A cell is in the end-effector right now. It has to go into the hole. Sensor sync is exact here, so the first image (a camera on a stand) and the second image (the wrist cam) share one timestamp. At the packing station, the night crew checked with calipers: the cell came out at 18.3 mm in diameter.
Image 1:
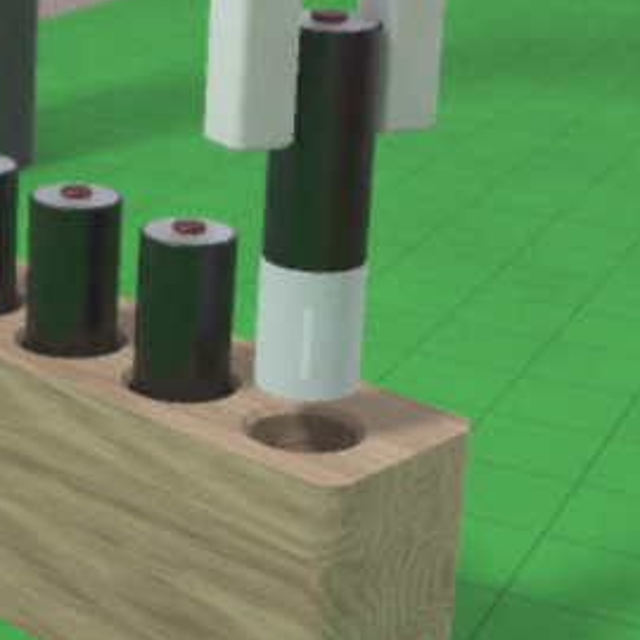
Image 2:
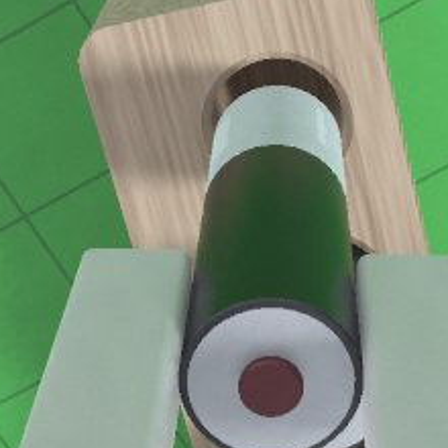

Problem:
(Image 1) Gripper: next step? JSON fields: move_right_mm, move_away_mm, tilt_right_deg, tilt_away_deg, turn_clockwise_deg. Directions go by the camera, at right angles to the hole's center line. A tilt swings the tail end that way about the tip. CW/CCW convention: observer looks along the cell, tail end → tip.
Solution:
{"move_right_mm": 0.2, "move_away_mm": 0.0, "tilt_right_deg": 0, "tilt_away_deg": 0, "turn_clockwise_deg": 0}
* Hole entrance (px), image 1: (303, 427)
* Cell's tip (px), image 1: (305, 383)
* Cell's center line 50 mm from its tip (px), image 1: (323, 107)
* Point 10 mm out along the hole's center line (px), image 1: (307, 375)
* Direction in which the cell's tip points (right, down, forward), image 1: [-0.04, 0.96, 0.28]
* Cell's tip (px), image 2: (277, 145)
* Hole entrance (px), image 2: (277, 124)
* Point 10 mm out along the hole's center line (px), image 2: (276, 148)
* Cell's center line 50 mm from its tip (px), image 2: (273, 310)
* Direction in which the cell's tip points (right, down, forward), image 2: [-0.02, -0.32, 0.95]
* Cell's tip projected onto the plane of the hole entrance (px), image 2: (278, 124)
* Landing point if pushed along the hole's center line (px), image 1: (302, 427)
